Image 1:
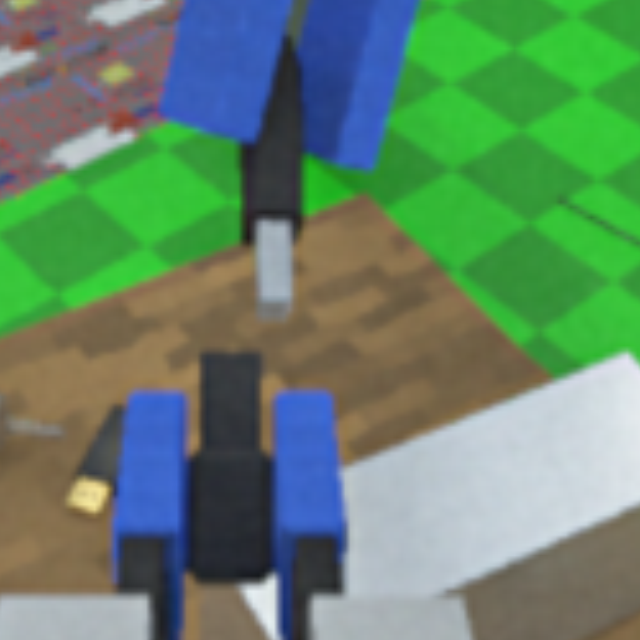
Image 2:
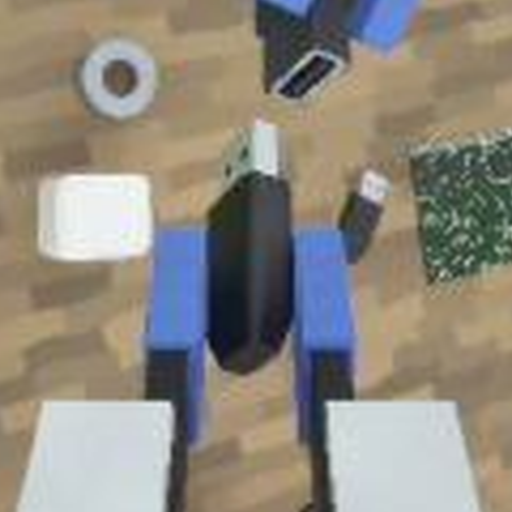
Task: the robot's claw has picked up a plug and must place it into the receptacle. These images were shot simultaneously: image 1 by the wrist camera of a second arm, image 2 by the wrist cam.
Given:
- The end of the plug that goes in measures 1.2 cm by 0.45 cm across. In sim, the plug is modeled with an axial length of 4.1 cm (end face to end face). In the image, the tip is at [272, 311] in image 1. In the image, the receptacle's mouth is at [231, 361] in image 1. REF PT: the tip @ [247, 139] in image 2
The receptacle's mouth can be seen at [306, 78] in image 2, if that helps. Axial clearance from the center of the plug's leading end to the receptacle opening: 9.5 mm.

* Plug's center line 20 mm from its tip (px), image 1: [271, 180]
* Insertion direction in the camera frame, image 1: [-0.01, 0.97, -0.22]
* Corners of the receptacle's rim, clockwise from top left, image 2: [275, 91], [316, 53], [339, 63], [297, 101]
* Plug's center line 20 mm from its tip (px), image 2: [248, 239]
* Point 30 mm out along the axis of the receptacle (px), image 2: [311, 224]
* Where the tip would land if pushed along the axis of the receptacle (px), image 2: [247, 96]
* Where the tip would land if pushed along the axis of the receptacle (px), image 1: [272, 376]

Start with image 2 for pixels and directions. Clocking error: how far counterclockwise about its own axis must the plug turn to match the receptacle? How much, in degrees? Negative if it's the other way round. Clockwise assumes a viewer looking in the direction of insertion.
-2.9

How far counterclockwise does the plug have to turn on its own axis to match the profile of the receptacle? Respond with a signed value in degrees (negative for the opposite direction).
-2.9

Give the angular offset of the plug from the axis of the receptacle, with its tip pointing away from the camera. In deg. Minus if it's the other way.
-0.6

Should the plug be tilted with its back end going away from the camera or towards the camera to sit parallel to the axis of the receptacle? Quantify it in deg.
0.6° towards

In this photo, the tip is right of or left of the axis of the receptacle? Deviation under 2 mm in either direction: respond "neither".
Left

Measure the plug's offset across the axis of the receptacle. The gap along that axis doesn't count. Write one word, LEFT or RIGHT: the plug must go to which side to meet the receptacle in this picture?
RIGHT

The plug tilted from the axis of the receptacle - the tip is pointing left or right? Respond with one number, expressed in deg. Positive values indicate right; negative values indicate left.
-0.7

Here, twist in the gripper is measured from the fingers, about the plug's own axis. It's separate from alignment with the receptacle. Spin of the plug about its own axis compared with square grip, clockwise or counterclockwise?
Clockwise

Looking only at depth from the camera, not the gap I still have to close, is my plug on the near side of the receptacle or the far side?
It's on the far side.

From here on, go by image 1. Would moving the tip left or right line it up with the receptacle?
Left

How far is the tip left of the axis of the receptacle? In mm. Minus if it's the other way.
-5.7
